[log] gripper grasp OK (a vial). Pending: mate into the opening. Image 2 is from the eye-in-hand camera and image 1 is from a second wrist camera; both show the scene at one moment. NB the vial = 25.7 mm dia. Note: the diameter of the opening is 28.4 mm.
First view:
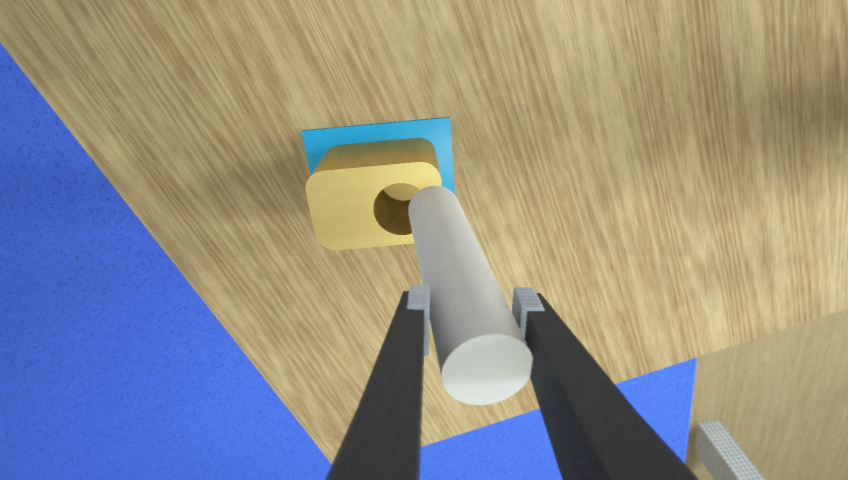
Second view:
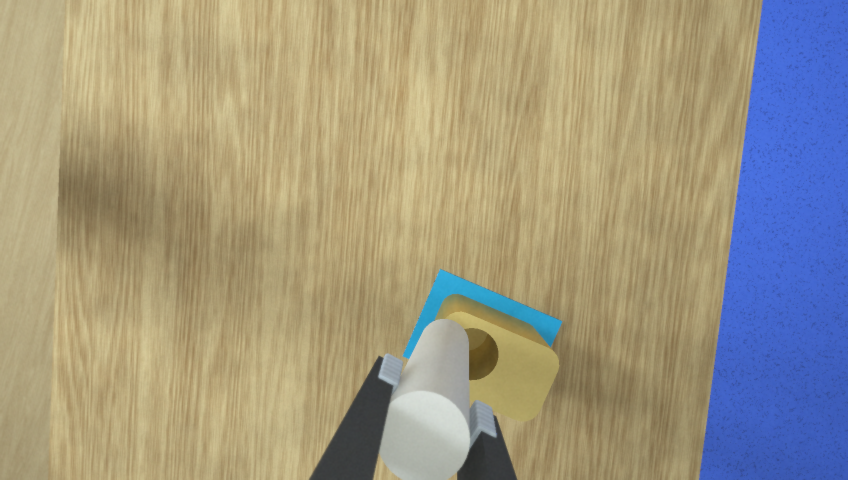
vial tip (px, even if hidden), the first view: [433, 209]
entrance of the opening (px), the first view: [401, 209]
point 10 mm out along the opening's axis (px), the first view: [401, 217]
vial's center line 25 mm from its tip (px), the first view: [440, 231]
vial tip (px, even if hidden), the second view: [444, 342]
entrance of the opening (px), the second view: [471, 354]
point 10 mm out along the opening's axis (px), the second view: [473, 360]
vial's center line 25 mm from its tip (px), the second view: [441, 355]
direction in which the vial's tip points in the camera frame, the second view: [0.09, 0.00, 1.00]
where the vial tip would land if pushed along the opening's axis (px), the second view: [444, 341]
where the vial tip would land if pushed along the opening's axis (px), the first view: [433, 207]
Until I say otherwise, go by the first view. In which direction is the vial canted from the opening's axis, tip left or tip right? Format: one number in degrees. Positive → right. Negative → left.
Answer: -5.0
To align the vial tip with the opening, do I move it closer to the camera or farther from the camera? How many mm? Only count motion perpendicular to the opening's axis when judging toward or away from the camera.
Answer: 0.6 mm farther
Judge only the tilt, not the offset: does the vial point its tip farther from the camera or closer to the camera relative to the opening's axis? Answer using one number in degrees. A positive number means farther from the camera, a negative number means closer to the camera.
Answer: -1.6
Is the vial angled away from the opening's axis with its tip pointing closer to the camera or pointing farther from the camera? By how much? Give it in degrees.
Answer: 1.6 deg closer
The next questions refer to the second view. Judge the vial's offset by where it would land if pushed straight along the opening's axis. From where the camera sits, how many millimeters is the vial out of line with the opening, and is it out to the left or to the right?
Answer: 13.6 mm, to the left
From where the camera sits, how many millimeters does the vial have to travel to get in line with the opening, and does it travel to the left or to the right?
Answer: 13.6 mm, to the right
